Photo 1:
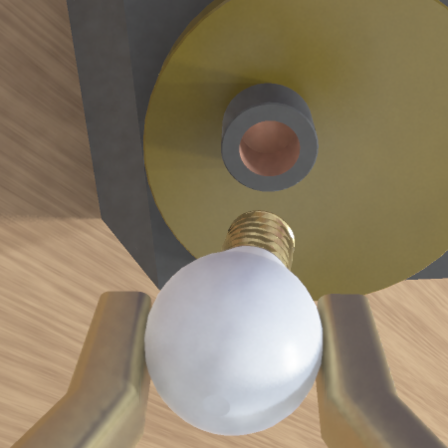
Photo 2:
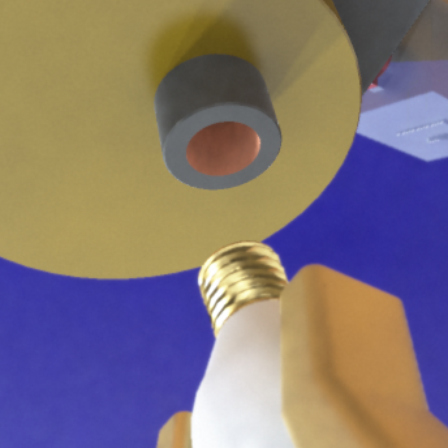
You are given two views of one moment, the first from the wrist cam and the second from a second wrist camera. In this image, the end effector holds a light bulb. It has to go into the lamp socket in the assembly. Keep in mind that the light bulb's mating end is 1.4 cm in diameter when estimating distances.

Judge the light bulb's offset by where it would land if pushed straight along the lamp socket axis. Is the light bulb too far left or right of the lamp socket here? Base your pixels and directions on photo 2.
left

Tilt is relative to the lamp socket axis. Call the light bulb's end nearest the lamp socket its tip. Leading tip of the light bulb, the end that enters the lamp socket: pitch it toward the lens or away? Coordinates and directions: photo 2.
Toward the lens

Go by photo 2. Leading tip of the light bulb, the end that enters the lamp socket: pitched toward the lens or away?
Away

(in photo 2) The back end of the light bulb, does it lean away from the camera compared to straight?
No

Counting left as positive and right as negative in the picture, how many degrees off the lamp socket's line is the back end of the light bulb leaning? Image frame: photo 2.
-5.5°

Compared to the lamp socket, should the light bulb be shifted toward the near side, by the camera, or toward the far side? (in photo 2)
Toward the far side, 5.4 mm.

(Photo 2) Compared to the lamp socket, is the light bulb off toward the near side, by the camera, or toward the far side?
Toward the near side, 5.4 mm.

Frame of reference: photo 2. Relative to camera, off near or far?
Near
